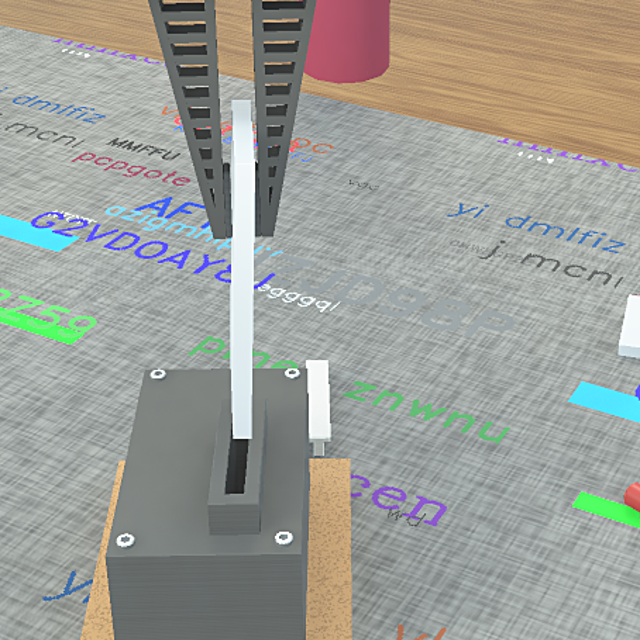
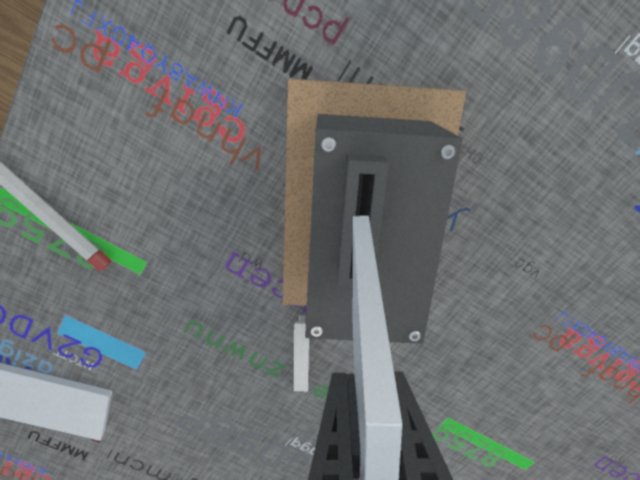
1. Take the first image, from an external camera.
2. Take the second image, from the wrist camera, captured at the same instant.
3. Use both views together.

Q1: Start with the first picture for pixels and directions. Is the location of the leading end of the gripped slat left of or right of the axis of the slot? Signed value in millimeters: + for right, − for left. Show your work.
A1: Tip at [240, 397], slot at [238, 448]
Gap along the axis ≈ 10.8 mm
Pushed straight in, it lands at [241, 424]
Its miss has a component of 4.1 px right
Scale that way ≈ 3.11 px/mm
Offset = 4.1 / 3.11 = 1.3 mm
Answer: 1.3
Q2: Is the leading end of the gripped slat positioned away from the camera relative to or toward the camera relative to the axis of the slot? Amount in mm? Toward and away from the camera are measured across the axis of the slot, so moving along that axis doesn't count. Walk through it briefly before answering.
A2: The first picture: tip at [240, 397], slot at [238, 448]
The second picture: tip at [360, 270], slot at [361, 229]
Let g be the gap along the axis, d the offset away from the first picture's camera, and s the offset to the right in the first picture
s ≈ 1.3 mm
In the first picture it looks 16.4 mm out along the axis: 0.8 g + 0.6 d = 16.4
In the second picture it looks 15.6 mm out along the axis: 0.39 g + 0.9 d - 0.2 s = 15.6
Solving: g = 10.8 mm, d = 12.9 mm
Answer: away, 12.9 mm
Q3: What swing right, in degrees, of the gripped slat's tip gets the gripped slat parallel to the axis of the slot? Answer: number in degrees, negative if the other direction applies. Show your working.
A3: Tip at [240, 397]
50 mm back along its center line: [241, 263]
If it were straight, that would be at [234, 263]
The difference has a component of 7.4 px right
At about 3.28 px/mm, that's 7.4 / 3.28 = 2.3 mm
Its back end leans asin(2.3 / 50) = 3° that way, so its tip points left
Answer: 3
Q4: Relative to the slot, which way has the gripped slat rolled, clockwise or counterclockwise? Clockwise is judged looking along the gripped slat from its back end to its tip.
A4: counterclockwise
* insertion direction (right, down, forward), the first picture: [-0.03, 0.87, 0.49]
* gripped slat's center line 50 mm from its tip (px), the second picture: [366, 353]
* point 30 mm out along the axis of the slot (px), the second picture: [368, 263]
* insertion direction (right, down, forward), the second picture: [0.00, -0.40, 0.92]
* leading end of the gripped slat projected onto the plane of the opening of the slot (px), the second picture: [357, 258]
